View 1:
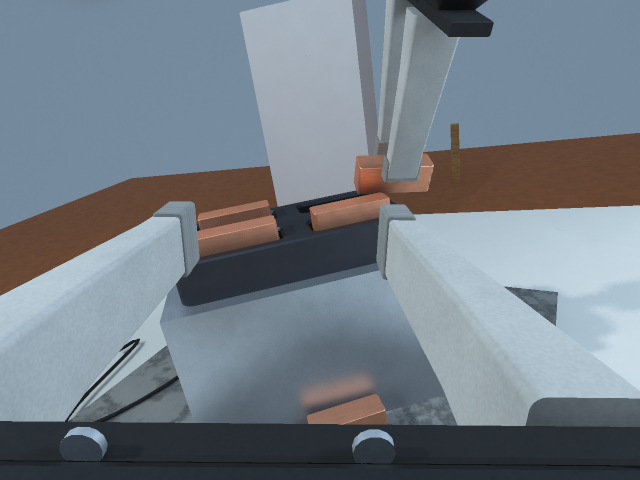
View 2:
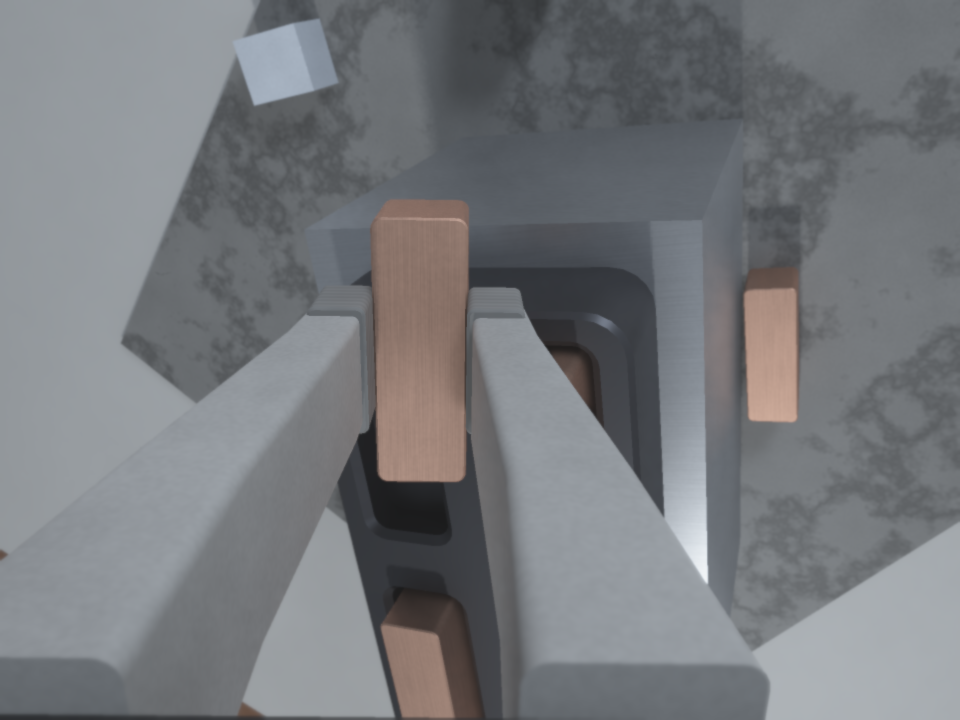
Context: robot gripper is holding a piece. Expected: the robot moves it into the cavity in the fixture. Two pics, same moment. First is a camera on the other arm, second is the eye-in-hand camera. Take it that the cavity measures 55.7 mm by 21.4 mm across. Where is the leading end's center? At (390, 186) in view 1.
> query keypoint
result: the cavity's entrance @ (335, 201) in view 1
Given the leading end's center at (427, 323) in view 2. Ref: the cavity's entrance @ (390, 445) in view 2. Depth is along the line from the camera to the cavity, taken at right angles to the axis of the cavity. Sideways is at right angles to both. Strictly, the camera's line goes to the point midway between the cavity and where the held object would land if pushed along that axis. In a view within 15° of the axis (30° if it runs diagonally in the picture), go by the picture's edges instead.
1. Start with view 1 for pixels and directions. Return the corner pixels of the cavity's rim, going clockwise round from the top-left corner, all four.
(297, 205), (365, 190), (375, 197), (302, 213)

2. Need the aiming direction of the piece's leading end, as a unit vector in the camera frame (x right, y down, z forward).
[-0.03, 0.75, 0.66]

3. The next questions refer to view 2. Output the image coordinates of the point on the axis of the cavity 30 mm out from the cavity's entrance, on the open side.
(329, 519)

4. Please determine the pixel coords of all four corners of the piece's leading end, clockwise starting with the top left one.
(382, 198), (469, 200), (466, 436), (388, 435)

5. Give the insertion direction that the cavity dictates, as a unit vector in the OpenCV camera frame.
[0.35, -0.44, 0.83]

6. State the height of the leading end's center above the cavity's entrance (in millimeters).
8.8

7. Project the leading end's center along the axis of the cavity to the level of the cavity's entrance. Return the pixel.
(443, 307)

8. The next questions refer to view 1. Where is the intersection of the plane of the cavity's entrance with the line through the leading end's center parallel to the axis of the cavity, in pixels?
(391, 198)

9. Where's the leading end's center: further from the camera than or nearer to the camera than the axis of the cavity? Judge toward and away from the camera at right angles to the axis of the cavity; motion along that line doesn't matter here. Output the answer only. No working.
Nearer

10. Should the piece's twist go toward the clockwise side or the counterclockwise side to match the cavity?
counterclockwise

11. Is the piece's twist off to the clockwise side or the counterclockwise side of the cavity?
clockwise

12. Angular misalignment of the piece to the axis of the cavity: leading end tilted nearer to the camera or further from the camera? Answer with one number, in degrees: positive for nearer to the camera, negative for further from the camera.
-19

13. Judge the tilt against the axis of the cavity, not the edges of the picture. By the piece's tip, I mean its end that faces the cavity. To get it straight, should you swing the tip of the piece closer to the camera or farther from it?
closer

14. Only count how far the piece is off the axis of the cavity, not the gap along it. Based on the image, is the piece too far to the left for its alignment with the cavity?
No

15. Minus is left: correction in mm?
-41.3 mm

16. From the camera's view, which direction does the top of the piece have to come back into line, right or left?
Left

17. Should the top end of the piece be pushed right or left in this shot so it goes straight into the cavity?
Left.
